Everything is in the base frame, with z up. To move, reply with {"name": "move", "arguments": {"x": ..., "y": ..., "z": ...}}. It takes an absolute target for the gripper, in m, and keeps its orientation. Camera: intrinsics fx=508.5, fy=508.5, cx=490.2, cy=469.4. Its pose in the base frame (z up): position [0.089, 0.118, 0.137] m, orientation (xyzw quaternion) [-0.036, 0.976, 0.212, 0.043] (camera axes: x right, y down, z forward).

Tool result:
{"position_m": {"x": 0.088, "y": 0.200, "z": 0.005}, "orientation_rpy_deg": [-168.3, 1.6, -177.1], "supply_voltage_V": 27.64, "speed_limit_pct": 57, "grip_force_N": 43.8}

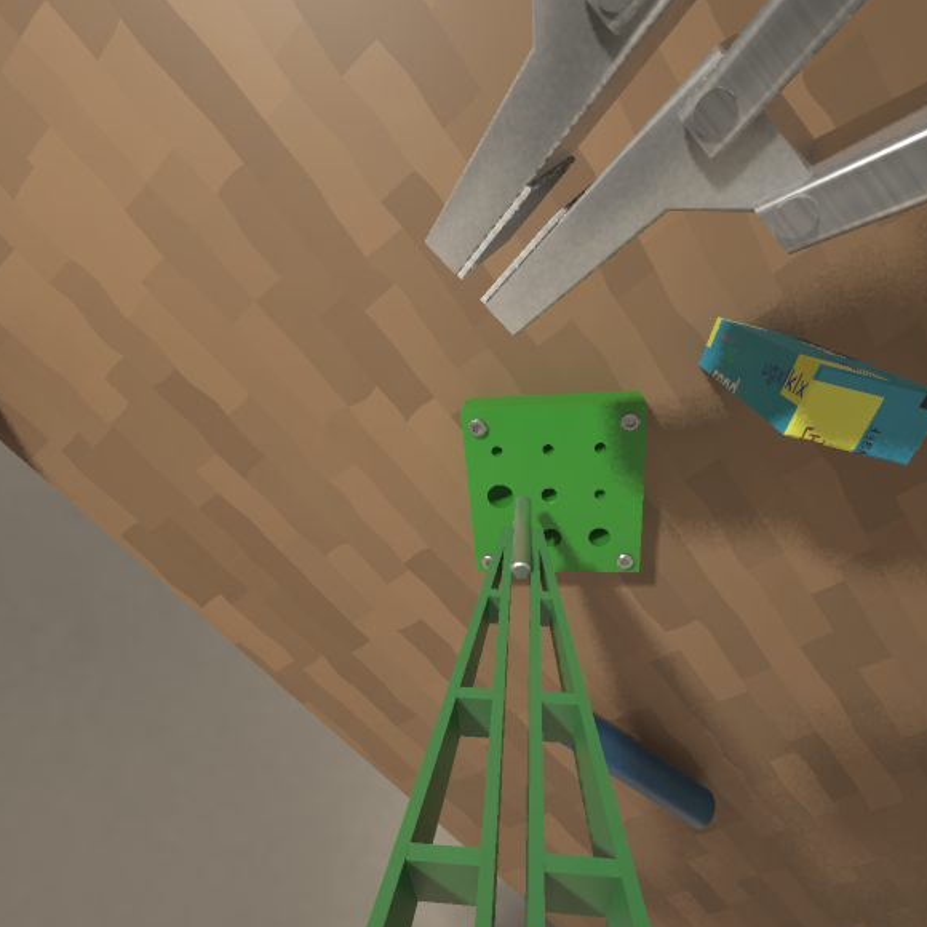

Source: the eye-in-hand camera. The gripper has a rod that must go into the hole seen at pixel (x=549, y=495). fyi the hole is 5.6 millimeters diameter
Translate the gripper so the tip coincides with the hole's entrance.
{"name": "move", "arguments": {"x": 0.079, "y": 0.203, "z": -0.006}}

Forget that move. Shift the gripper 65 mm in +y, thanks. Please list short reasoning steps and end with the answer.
Now at {"x": 0.088, "y": 0.200, "z": 0.005}
Move by {"x": 0.000, "y": 0.065, "z": 0.000}
x: 0.088 + 0.000 = 0.088
y: 0.200 + 0.065 = 0.265
z: 0.005 + 0.000 = 0.005
Answer: {"name": "move", "arguments": {"x": 0.088, "y": 0.265, "z": 0.005}}
